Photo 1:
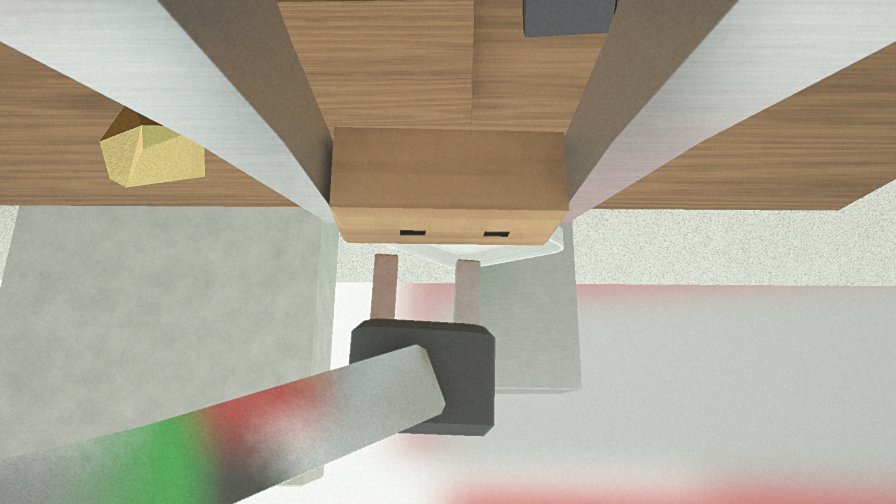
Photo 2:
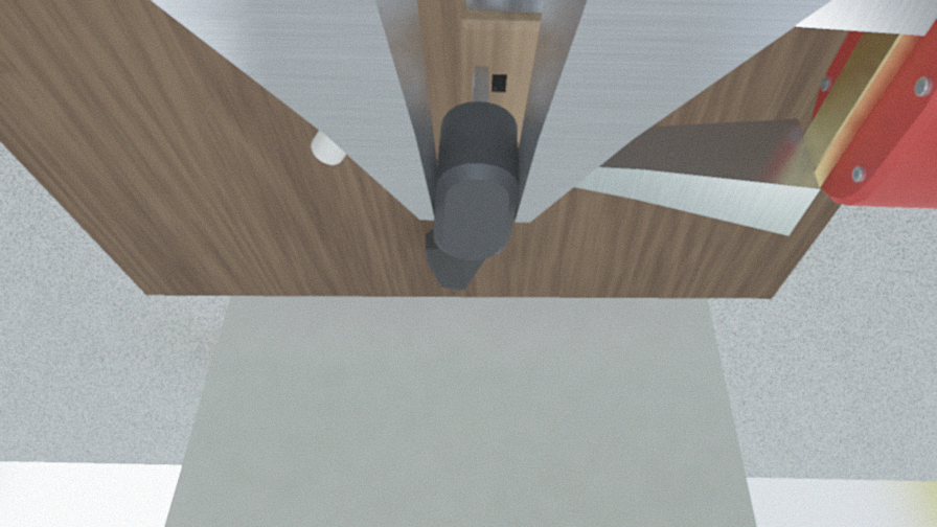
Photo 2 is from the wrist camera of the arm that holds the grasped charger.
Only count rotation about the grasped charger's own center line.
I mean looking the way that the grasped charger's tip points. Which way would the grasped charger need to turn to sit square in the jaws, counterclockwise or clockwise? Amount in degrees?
4.2° counterclockwise

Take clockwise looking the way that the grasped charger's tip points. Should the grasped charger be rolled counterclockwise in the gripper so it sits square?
Yes

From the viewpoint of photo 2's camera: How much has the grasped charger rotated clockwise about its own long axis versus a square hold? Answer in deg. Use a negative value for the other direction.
4.2

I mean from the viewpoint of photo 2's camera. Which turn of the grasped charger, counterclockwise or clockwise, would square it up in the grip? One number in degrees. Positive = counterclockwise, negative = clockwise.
4.2

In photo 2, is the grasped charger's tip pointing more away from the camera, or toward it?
Away
